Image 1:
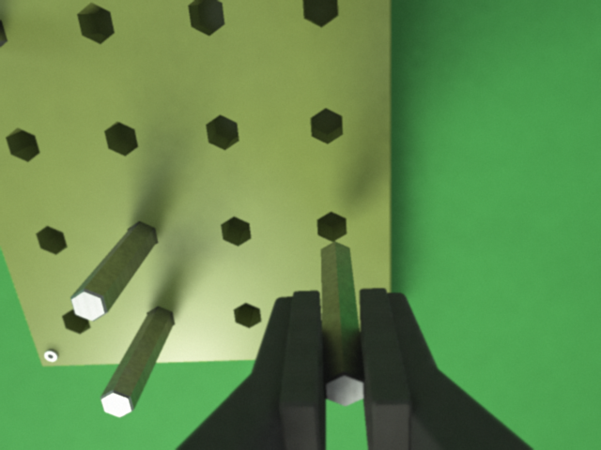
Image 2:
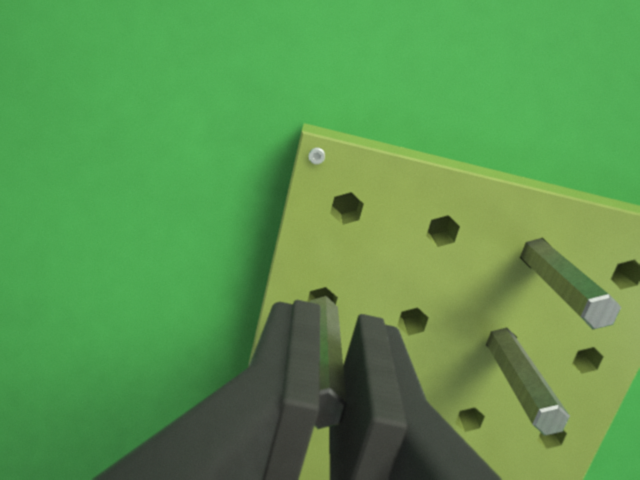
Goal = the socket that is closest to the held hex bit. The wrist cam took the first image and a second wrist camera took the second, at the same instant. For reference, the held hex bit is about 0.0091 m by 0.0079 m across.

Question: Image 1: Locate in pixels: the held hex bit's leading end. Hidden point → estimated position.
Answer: [335, 254]
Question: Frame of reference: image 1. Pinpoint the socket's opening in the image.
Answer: [331, 226]
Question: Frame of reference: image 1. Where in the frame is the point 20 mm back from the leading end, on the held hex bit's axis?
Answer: [338, 298]
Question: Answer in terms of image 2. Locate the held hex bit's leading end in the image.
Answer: [322, 310]
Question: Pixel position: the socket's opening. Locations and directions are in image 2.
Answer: [321, 301]
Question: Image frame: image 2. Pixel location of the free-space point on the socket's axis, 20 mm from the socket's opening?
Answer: [321, 334]
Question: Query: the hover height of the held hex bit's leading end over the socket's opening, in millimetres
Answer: 12
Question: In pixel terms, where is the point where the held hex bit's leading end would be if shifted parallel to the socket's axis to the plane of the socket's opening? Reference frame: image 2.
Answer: [322, 292]
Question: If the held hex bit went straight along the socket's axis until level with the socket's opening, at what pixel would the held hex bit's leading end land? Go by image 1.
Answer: [334, 235]
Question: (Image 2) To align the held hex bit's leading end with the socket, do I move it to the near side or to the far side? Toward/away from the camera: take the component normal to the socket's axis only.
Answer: Far side
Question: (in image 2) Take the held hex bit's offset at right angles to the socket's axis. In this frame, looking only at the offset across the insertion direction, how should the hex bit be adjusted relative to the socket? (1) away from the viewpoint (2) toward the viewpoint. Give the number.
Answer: 1
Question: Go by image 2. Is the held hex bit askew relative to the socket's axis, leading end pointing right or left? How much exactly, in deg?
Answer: 0.4° left
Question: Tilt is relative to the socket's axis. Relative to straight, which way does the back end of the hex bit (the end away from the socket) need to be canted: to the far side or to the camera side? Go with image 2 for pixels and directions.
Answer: Far side
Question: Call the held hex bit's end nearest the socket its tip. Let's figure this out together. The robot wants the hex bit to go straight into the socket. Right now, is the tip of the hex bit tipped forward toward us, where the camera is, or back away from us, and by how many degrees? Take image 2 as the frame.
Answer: Back away from us, 4.2 degrees.
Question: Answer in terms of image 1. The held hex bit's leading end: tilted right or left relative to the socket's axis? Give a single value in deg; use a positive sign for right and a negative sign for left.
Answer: -0.6
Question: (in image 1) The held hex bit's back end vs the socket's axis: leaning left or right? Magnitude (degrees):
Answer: 0.6° right
